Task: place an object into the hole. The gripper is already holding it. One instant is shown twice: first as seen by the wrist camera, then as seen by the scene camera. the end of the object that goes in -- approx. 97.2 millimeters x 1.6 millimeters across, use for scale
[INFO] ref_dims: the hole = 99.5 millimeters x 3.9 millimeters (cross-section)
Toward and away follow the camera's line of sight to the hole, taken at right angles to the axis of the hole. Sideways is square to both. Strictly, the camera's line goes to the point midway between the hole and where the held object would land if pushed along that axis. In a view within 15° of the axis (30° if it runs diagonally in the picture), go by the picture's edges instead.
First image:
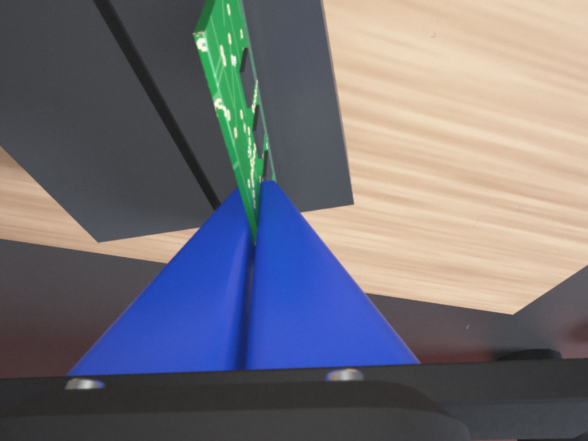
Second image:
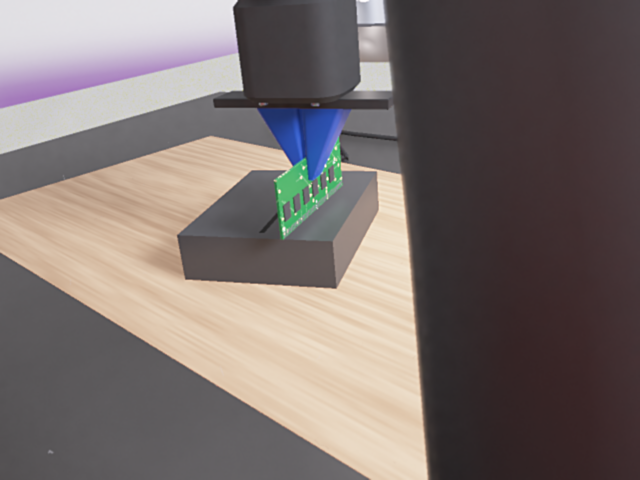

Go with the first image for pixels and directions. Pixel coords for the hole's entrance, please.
x=153, y=92
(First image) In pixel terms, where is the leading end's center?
x=266, y=143
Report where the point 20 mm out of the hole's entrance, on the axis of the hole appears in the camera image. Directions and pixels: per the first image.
x=133, y=137
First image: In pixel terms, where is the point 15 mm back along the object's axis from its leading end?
x=263, y=178
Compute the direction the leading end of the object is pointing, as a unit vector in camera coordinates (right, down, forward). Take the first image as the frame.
[0.00, -0.76, 0.65]
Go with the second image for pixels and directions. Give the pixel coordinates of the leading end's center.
x=314, y=210
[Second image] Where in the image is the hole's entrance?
x=286, y=204
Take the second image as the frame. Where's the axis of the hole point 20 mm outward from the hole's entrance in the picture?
x=283, y=177
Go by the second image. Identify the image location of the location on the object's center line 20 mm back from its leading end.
x=311, y=181
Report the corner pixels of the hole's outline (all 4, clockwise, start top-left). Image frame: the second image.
x=304, y=181, x=309, y=181, x=264, y=232, x=258, y=232
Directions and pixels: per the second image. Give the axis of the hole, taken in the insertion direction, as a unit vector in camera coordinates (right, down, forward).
[0.08, 0.91, 0.40]
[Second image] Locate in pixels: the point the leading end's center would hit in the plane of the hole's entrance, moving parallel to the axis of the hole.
x=315, y=216
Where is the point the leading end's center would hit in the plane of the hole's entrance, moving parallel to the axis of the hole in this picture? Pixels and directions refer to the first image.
x=267, y=133
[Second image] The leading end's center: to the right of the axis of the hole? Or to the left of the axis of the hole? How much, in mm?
right, 19 mm
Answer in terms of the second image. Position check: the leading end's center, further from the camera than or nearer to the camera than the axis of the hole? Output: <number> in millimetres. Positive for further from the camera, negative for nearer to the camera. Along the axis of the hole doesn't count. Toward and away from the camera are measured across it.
-28
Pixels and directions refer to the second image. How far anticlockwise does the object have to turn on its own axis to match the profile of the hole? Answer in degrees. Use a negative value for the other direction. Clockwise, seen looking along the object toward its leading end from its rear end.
+7.1
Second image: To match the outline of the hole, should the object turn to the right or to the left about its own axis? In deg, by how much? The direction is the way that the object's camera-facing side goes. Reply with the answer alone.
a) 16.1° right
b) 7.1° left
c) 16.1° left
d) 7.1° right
d
